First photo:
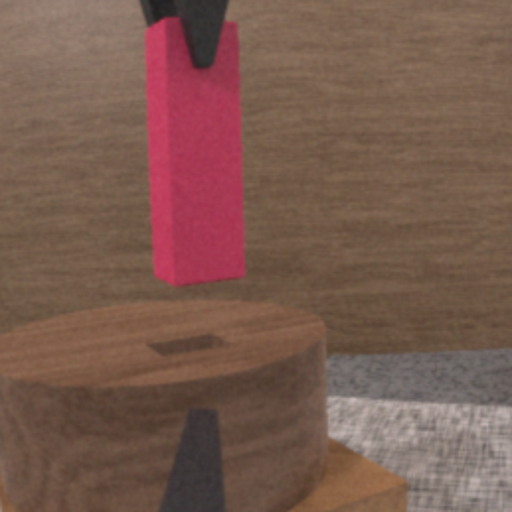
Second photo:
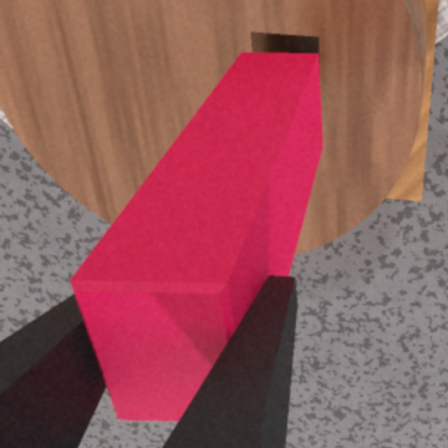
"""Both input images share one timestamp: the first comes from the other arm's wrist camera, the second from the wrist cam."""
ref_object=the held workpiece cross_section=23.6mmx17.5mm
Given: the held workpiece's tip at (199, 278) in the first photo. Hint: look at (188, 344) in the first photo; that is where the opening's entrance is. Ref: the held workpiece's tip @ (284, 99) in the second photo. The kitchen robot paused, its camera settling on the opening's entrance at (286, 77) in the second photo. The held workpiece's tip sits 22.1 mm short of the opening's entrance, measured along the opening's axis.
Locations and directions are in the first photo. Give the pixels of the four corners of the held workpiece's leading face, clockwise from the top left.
(157, 278), (219, 270), (241, 278), (176, 287)

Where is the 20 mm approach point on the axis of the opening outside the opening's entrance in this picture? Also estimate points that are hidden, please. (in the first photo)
(184, 284)

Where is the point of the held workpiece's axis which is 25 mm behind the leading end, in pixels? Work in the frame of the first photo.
(196, 199)

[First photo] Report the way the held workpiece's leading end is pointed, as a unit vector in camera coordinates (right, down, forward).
[0.03, 0.97, 0.23]

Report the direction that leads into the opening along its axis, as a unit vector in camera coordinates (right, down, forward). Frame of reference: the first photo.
[0.06, 0.98, 0.18]

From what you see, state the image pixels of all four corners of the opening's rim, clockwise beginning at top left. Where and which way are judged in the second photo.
(250, 31), (319, 36), (320, 120), (256, 115)

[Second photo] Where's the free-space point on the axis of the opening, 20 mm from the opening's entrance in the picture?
(267, 107)

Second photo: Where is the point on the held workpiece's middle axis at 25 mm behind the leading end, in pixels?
(262, 148)

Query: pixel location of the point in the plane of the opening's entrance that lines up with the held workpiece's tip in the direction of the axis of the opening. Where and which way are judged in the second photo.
(304, 67)

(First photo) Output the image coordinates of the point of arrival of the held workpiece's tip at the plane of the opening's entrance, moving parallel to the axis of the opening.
(203, 345)

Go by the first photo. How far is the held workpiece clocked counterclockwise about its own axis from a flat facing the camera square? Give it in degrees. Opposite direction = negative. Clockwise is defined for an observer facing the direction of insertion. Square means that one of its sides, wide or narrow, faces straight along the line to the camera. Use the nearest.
+24

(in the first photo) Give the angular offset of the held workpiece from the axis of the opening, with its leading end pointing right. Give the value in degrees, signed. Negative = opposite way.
-2

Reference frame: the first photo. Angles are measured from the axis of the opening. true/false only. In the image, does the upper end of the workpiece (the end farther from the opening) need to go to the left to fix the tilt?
true

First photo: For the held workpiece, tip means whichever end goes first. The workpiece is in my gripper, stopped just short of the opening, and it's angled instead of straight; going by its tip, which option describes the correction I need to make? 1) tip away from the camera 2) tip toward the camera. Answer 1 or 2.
2

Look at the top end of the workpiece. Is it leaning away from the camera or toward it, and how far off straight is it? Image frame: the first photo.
Toward the camera, 3 degrees

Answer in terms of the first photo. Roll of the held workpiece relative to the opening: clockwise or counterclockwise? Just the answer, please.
counterclockwise

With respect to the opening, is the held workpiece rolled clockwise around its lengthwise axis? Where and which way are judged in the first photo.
no

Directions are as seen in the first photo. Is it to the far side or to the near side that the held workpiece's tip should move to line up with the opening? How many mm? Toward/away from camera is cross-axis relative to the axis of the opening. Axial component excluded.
3.5 mm to the far side

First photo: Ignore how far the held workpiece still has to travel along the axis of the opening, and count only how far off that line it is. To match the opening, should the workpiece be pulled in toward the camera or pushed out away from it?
Pushed out

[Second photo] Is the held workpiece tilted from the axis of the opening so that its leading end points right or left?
left
